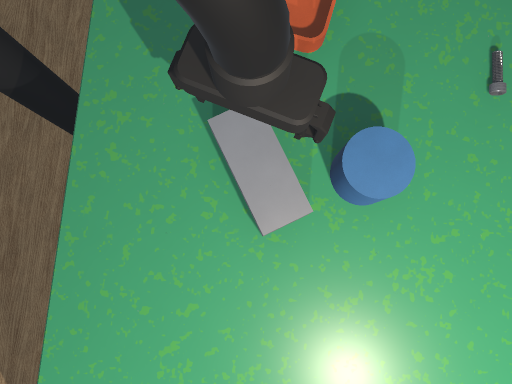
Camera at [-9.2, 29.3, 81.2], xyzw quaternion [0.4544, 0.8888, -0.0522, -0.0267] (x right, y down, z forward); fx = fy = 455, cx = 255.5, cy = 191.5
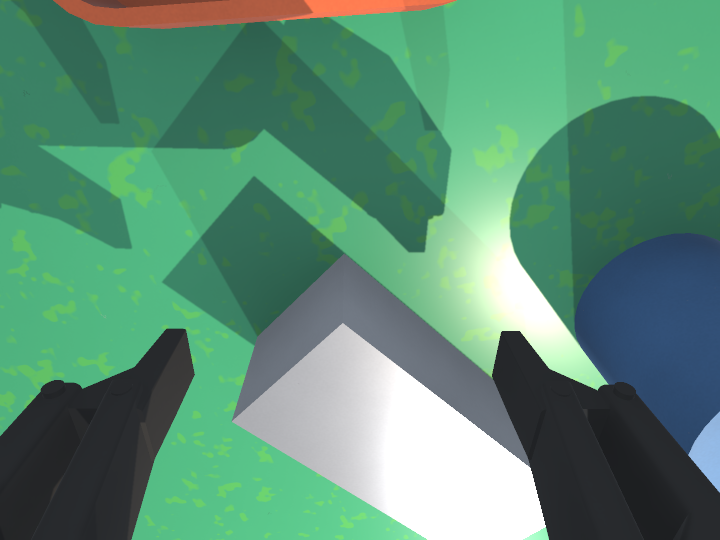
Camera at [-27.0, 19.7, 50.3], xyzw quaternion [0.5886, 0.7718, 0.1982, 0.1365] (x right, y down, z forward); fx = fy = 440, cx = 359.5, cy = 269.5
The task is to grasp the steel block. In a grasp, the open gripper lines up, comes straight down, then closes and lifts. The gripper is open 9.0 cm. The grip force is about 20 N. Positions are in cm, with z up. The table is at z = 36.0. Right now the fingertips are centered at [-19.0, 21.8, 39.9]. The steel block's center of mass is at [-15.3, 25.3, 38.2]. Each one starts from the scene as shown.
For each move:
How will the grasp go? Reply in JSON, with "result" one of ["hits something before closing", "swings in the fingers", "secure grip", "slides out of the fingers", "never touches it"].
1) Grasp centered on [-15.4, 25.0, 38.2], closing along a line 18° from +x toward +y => {"result": "hits something before closing"}
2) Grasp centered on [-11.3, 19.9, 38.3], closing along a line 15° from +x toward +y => {"result": "hits something before closing"}
